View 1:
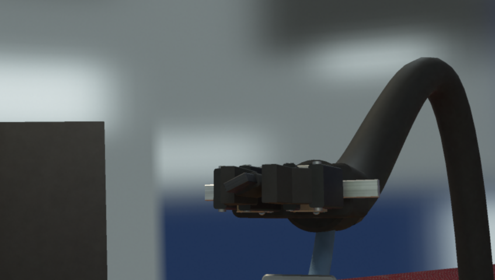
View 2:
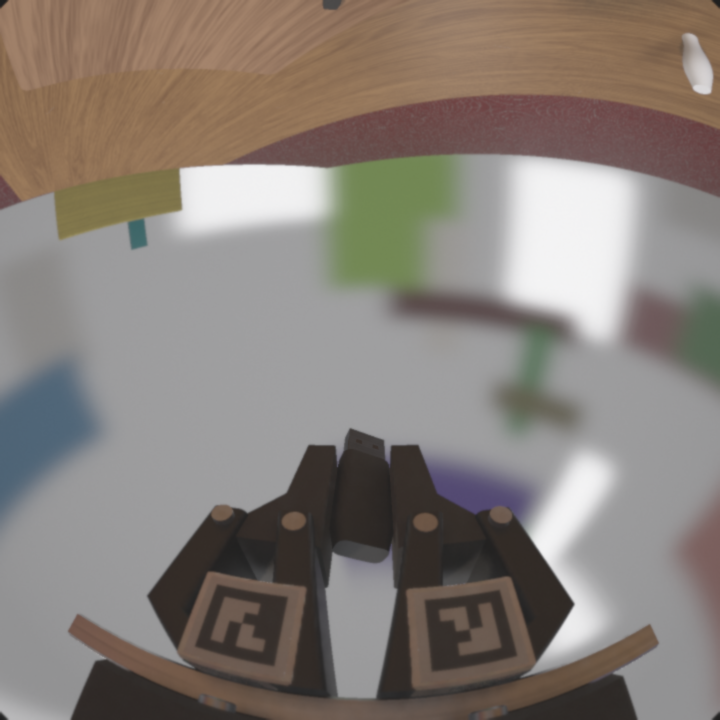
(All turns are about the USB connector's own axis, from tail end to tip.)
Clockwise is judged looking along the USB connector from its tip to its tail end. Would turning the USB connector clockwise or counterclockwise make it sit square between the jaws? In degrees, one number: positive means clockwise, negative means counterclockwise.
24
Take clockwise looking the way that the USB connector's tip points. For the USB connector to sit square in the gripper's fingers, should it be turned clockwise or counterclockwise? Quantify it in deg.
24 degrees counterclockwise
